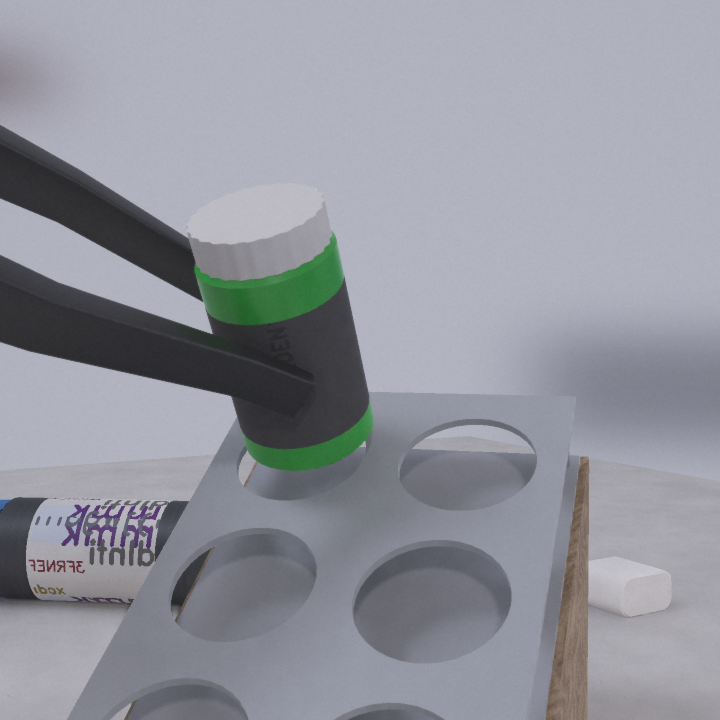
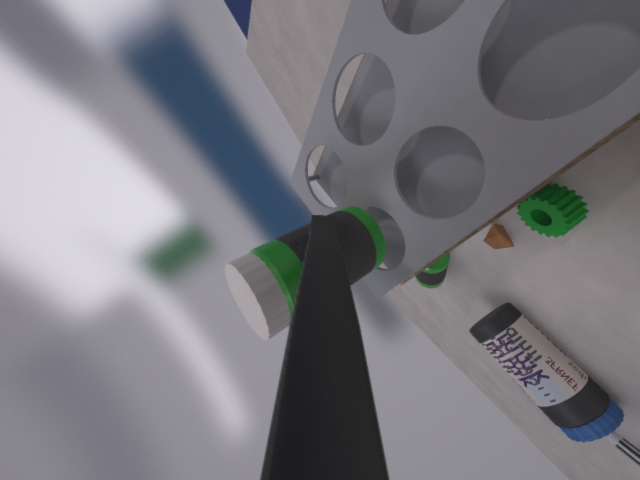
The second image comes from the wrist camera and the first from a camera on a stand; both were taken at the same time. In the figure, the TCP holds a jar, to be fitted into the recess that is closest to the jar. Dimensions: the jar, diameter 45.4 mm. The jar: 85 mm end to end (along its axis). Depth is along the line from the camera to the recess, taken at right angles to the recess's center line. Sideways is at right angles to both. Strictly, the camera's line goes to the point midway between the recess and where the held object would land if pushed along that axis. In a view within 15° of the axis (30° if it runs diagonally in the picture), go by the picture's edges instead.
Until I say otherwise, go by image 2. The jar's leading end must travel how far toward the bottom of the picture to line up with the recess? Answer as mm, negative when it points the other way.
6.0
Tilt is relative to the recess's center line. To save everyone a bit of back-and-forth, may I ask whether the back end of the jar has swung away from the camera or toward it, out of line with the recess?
Away
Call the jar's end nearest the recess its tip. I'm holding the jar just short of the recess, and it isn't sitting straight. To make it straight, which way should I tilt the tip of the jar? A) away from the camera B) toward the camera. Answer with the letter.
A
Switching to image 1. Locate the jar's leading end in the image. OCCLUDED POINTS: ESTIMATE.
x=310, y=433
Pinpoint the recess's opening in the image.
x=300, y=455
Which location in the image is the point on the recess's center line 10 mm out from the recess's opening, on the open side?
x=295, y=433
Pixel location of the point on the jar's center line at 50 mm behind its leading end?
x=279, y=310
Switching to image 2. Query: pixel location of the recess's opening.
x=375, y=239
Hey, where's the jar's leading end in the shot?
x=359, y=237
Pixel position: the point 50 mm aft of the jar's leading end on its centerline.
x=300, y=270
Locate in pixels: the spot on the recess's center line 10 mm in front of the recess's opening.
x=365, y=244
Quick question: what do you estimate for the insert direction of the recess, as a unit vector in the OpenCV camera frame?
[0.75, -0.35, 0.56]
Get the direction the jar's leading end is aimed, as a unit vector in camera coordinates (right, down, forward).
[0.75, -0.39, 0.53]
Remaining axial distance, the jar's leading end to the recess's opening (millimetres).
10.6 mm
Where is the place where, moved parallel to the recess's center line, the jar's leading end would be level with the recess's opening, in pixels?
x=369, y=232
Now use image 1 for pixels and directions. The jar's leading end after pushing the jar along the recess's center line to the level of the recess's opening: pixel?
x=316, y=456
